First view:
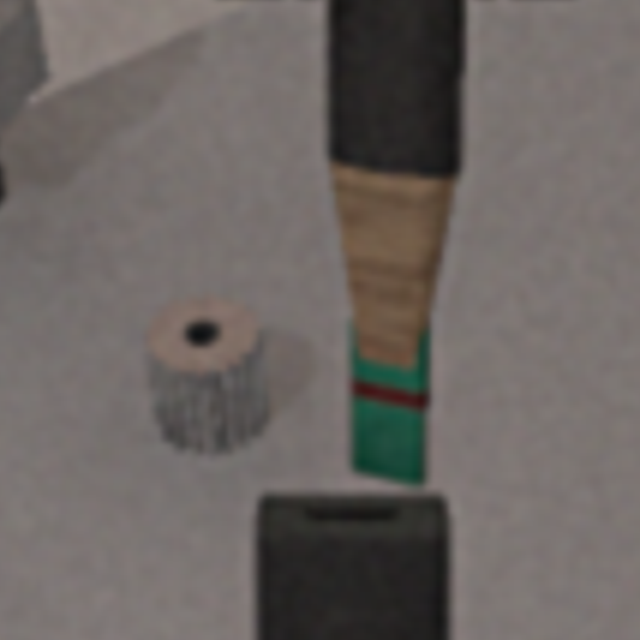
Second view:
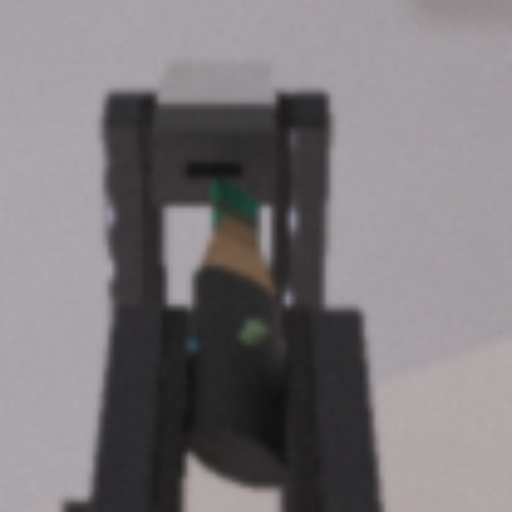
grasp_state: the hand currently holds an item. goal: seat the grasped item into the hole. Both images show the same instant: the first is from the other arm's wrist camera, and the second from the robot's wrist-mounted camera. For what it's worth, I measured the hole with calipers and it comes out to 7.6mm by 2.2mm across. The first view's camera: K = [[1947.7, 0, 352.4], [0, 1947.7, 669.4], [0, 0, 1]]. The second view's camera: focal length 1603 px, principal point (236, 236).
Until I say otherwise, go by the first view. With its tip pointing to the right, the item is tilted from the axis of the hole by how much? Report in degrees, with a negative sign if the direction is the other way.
0
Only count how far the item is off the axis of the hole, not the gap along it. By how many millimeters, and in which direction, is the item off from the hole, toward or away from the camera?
1.6 mm toward the camera
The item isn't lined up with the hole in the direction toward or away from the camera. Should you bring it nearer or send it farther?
Farther
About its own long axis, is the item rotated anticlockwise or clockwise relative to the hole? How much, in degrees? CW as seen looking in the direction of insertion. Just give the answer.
31 deg clockwise
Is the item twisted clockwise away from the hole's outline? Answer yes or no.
Yes
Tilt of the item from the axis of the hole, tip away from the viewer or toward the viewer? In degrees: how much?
6 deg away
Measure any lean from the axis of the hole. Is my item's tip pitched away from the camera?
Yes.
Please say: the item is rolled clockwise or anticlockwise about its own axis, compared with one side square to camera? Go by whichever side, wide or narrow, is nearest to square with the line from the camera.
clockwise
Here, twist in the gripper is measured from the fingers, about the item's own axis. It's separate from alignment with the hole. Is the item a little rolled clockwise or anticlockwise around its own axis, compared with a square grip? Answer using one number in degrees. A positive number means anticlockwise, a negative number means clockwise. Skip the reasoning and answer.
-31
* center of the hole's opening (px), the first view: (352, 513)
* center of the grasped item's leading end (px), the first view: (388, 478)
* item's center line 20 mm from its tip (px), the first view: (392, 236)
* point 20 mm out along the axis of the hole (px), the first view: (352, 271)
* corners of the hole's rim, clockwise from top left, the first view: (307, 509), (398, 509), (399, 517), (306, 517)
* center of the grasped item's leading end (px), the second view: (236, 192)
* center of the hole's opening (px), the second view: (214, 170)
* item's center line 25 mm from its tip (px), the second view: (236, 291)
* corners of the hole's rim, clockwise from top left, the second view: (185, 162), (243, 162), (243, 178), (185, 178)
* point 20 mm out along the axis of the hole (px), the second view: (211, 230)
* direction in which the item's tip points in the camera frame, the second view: [0.00, -0.48, 0.88]
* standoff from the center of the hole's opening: 3.6 mm
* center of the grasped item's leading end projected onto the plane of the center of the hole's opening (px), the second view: (236, 182)
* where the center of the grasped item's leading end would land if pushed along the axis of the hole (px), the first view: (388, 520)
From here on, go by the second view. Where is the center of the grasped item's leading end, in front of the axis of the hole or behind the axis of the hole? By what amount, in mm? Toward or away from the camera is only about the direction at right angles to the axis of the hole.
1.6 mm behind
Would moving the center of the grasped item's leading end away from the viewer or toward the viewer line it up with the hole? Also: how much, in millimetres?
1.6 mm toward
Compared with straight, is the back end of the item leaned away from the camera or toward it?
Away from the camera
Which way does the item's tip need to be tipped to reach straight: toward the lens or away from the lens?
Away from the lens, by 6°.
